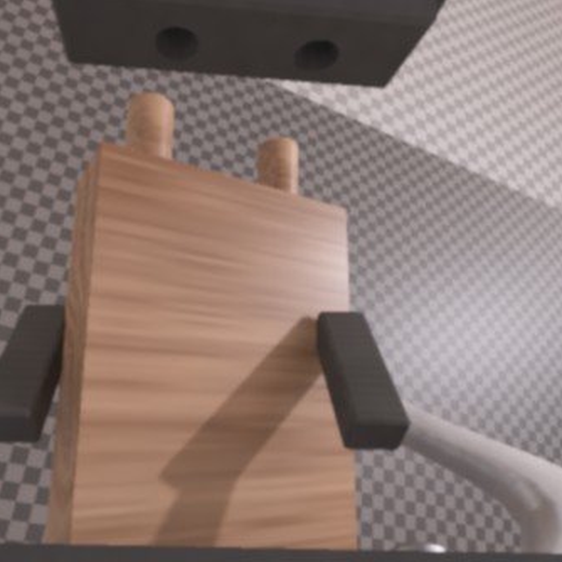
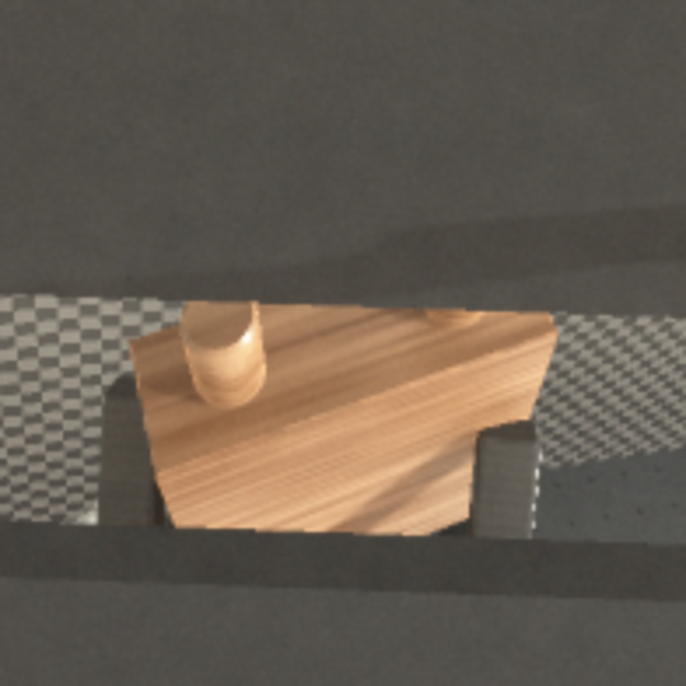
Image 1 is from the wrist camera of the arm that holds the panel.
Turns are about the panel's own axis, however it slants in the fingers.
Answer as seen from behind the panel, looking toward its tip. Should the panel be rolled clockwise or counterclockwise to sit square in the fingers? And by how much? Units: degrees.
Counterclockwise, 26.4°
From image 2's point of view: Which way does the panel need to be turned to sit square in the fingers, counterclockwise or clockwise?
Clockwise
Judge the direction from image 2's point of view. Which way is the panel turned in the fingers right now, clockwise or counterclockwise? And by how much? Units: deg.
Counterclockwise, 26.4°
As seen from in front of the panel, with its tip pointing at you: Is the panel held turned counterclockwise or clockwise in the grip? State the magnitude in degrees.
Counterclockwise, 26.4°
